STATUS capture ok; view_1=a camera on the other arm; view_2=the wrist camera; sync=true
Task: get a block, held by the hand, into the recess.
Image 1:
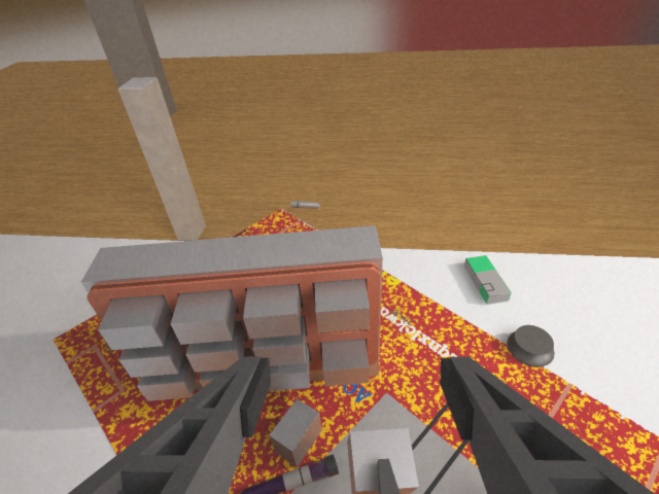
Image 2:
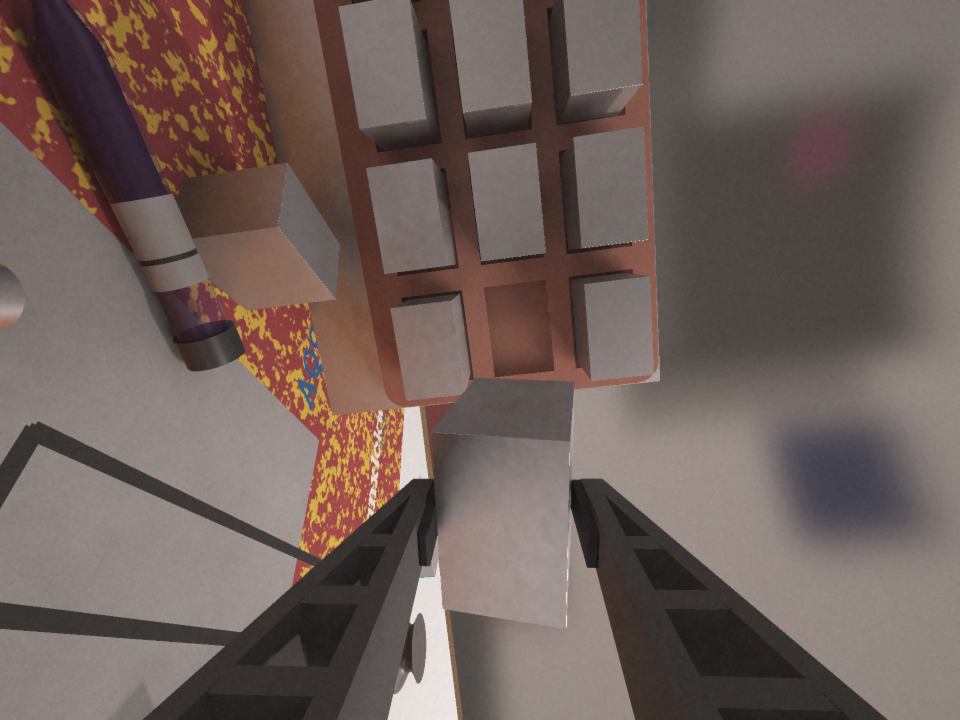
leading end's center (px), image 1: (376,434)
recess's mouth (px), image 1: (342,323)
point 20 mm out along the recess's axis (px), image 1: (344,343)
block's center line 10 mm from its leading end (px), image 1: (378,451)
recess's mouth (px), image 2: (519,329)
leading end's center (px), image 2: (524,451)
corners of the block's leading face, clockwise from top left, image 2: (475,377), (574,381), (571,522), (480,512)
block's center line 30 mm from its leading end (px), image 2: (503,522)
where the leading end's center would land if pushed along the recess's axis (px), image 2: (514,364)
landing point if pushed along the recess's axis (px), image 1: (361,324)
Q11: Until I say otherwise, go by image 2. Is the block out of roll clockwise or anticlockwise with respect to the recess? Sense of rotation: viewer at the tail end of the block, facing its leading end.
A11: clockwise
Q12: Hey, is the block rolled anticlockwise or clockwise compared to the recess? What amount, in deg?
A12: clockwise, 6°
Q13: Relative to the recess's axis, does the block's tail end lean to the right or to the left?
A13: left
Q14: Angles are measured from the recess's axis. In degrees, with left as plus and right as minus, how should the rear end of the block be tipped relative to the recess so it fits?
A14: -10°
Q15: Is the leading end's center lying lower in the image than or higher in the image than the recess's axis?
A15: lower
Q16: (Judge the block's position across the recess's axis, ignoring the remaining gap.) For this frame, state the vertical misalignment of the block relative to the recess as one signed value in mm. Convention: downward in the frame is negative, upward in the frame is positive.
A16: -16 mm
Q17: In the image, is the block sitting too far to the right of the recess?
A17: No
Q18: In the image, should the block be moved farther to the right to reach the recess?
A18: Yes
